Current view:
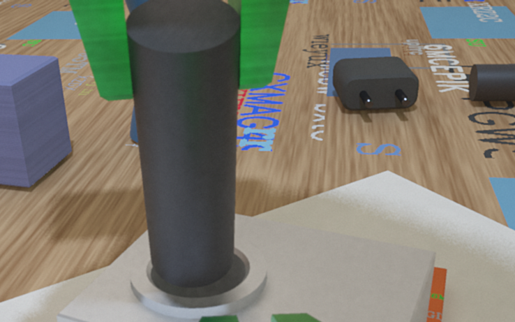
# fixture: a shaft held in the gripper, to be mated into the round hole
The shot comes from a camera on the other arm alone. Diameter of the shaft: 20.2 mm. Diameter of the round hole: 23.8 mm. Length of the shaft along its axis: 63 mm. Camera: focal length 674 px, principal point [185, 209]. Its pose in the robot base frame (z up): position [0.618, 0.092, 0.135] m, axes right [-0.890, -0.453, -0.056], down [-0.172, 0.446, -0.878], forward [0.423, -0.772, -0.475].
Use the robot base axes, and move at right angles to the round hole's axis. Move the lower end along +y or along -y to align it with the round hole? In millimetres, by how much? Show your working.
Move right ≈ 1.2 mm, along [-0.88, -0.47, 0.00]
Move farther from the camera ≈ 2.2 mm, along [0.47, -0.88, 0.00]
y: 1.2 × -0.47 + 2.2 × -0.88 = -2.5 mm
Answer: 2.5 mm -y
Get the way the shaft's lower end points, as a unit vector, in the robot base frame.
[0.15, -0.25, -0.96]
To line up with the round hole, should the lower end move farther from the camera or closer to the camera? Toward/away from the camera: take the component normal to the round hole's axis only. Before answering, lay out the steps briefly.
Lower end at [192, 254], round hole at [197, 267]
Gap along the axis ≈ 5.0 mm
Pushed straight in, it lands at [193, 272]
Its miss has a component of 4.8 px closer to the camera
Scale that way ≈ 2.24 px/mm
Offset = 4.8 / 2.24 = 2.1 mm
Answer: Farther
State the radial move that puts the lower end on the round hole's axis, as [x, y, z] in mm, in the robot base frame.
[-0.1, -2.5, 0.0]
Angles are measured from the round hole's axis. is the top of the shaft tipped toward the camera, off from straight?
yes
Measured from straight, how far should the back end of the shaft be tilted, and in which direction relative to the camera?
17°, away from the camera
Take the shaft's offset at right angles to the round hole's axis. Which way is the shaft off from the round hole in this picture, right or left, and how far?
Left, 1.2 mm
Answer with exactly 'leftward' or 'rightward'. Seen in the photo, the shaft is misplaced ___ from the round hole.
leftward
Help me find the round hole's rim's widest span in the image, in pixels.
95
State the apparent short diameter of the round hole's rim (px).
53
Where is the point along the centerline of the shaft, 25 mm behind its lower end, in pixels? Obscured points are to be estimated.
[189, 178]
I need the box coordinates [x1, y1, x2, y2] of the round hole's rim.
[150, 242, 245, 295]
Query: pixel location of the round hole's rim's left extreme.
[150, 269]
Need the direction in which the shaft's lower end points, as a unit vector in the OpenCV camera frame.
[0.03, 0.70, 0.71]
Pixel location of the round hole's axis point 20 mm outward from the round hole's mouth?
[193, 195]
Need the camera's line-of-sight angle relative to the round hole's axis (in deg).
57
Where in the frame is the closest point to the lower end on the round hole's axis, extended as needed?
[196, 249]
